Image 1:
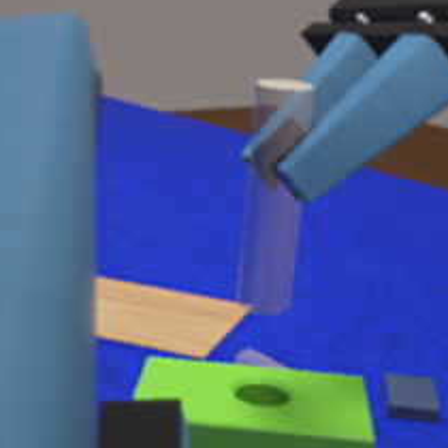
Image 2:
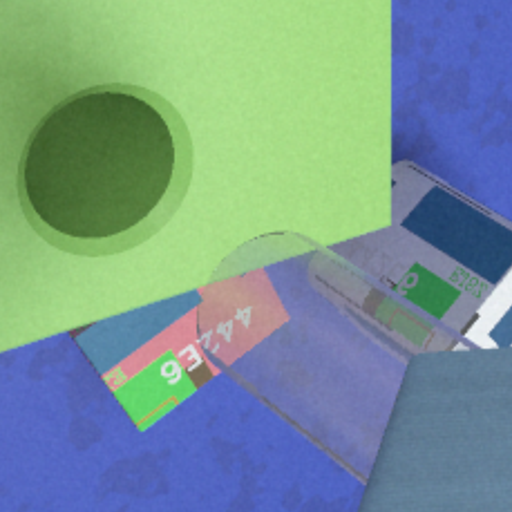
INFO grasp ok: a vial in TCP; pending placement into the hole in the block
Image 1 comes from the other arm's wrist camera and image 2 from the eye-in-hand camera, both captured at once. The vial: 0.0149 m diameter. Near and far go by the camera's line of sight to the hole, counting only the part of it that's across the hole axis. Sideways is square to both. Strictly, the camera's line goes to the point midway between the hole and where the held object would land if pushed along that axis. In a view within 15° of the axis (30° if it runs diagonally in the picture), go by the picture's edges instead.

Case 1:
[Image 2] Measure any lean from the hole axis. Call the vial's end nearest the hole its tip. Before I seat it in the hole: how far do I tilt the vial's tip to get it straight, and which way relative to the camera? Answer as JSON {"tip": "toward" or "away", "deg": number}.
{"tip": "toward", "deg": 3}

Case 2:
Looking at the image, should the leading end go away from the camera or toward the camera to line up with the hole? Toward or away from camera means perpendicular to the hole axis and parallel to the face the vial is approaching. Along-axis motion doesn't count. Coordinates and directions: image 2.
Toward

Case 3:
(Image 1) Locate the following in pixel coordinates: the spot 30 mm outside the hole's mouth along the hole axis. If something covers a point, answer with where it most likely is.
(270, 292)

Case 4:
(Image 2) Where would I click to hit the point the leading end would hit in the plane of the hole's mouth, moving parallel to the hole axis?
(130, 201)

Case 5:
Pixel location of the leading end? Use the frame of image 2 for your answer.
(264, 301)

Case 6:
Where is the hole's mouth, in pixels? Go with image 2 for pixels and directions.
(109, 172)

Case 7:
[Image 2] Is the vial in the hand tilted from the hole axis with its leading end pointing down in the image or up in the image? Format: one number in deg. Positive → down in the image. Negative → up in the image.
1

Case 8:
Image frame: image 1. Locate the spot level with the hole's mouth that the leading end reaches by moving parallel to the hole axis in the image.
(256, 384)

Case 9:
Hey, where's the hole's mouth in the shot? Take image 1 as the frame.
(262, 391)

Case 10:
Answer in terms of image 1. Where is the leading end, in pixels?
(262, 305)

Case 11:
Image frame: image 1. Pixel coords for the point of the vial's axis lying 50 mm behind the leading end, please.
(280, 131)

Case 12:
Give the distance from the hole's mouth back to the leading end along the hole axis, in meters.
0.0245 m

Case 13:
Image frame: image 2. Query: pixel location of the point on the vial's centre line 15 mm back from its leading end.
(357, 368)

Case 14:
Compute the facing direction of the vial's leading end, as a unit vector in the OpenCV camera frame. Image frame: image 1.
[-0.07, 0.95, 0.31]

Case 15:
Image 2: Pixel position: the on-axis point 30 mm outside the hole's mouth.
(279, 297)
